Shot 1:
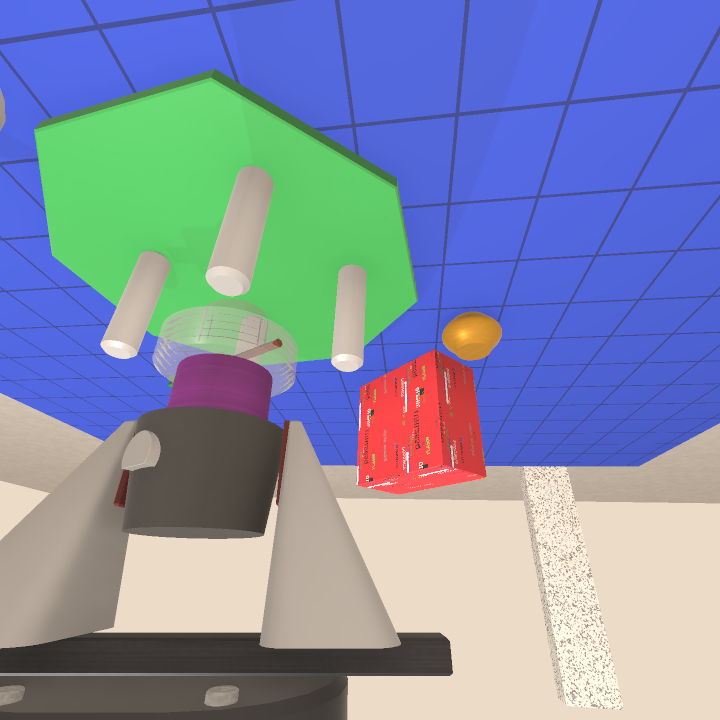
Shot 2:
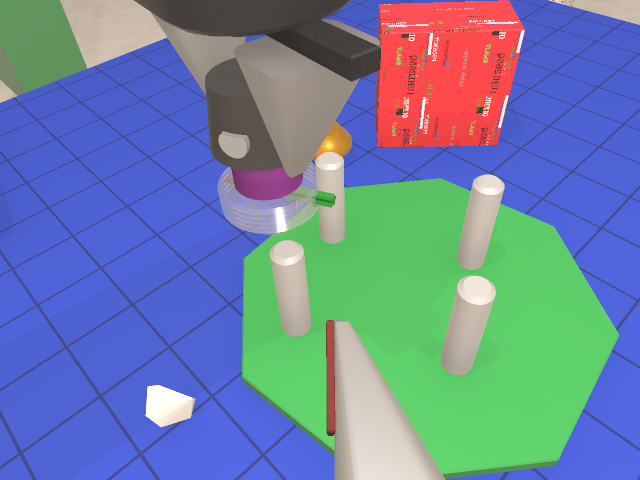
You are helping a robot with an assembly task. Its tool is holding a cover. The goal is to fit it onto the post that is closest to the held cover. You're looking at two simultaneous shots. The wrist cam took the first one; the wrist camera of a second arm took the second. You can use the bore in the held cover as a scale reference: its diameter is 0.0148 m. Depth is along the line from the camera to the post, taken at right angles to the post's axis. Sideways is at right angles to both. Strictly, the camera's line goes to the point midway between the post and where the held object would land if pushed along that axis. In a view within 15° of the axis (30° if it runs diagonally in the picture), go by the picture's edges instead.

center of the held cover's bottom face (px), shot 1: (237, 317)
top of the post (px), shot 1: (227, 286)
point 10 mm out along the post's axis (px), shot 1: (220, 310)
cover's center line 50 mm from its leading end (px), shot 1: (206, 480)
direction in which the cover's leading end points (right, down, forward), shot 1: [0.00, -0.87, 0.49]
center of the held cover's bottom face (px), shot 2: (274, 219)
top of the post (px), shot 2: (286, 249)
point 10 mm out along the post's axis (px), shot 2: (283, 232)
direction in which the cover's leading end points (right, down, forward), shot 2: [0.05, 0.72, 0.69]
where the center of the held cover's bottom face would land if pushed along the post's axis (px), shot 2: (278, 241)
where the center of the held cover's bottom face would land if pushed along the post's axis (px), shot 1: (245, 286)

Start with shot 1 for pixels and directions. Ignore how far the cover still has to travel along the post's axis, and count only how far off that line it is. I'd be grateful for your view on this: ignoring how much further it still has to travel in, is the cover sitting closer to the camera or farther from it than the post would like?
closer

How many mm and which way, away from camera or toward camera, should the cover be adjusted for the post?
2.6 mm away from the camera.

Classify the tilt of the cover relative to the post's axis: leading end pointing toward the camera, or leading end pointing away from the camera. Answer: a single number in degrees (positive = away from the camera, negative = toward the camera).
-0.4
